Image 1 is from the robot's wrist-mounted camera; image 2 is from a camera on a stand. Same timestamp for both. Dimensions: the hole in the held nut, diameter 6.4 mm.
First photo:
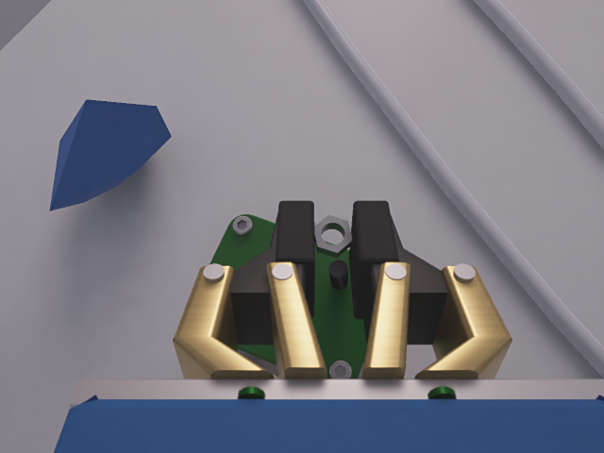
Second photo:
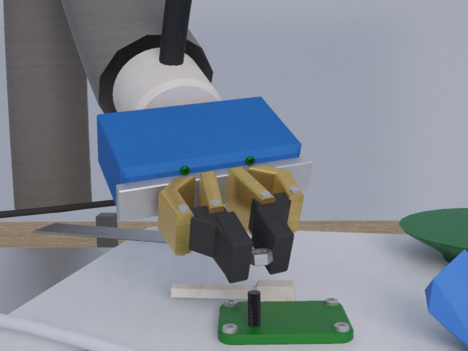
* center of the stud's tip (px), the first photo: (338, 268)
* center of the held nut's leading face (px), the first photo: (332, 239)
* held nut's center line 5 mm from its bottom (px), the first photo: (333, 233)
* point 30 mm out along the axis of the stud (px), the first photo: (336, 234)
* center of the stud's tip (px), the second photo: (254, 292)
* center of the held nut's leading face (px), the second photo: (260, 262)
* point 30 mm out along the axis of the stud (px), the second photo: (253, 226)
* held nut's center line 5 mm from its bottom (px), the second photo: (259, 251)
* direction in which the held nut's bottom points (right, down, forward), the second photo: [0.09, 0.98, 0.17]
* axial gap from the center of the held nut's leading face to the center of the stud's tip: 14.4 mm
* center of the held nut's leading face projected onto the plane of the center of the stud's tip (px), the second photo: (260, 294)
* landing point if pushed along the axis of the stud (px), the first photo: (333, 255)

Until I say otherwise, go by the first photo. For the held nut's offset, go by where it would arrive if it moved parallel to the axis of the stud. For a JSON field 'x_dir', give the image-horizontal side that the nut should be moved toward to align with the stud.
right

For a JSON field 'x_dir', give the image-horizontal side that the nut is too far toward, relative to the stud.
left

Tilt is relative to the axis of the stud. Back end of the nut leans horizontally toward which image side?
Right

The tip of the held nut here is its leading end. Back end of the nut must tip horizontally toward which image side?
Left

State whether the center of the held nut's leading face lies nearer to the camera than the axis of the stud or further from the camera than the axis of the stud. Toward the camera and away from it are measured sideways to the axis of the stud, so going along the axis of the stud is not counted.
further

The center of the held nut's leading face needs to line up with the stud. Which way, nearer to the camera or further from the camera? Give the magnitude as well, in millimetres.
4.3 mm nearer
